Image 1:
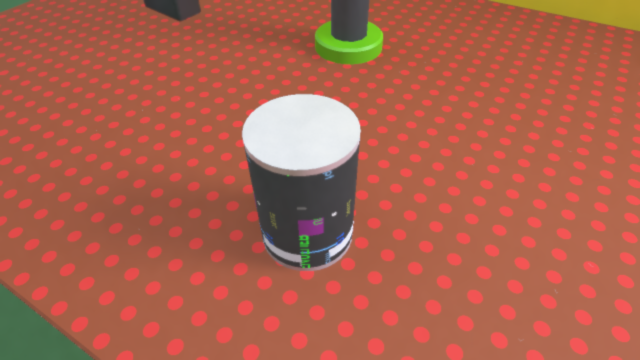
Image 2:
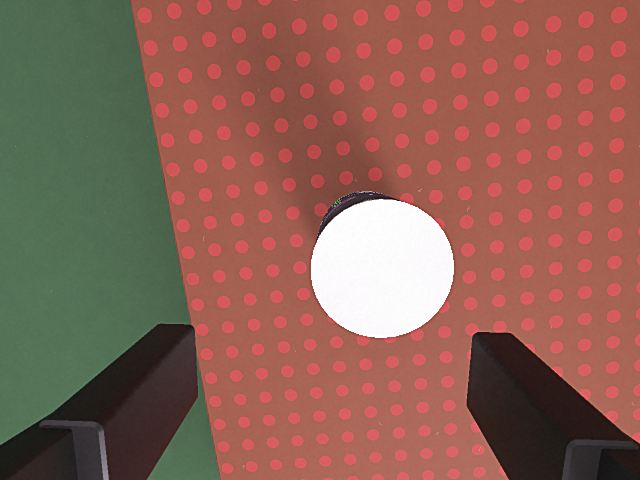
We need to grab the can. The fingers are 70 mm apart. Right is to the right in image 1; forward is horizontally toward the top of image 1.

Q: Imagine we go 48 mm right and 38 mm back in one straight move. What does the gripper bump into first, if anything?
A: Nothing
